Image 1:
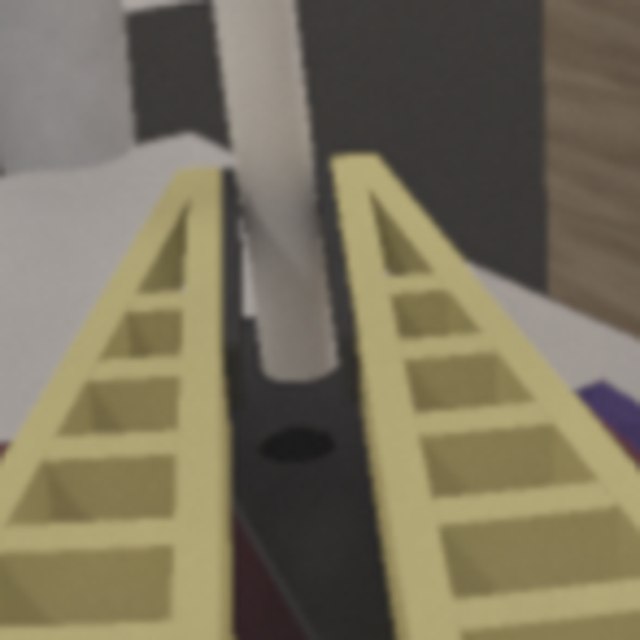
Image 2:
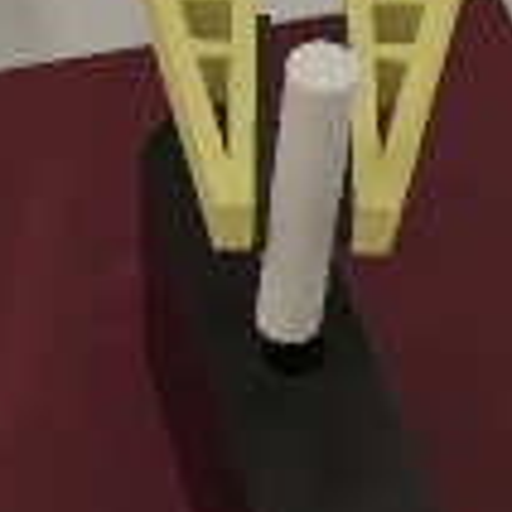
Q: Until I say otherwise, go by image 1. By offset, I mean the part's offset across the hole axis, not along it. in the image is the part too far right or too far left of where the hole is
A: too far right

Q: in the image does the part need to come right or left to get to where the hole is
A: left

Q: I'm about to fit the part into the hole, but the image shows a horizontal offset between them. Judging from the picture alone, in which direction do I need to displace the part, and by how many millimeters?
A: Left, 1 mm.

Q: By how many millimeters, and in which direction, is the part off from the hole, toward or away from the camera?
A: 2 mm away from the camera

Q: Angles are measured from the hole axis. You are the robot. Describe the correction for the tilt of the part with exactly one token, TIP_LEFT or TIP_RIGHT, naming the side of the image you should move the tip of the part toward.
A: TIP_LEFT
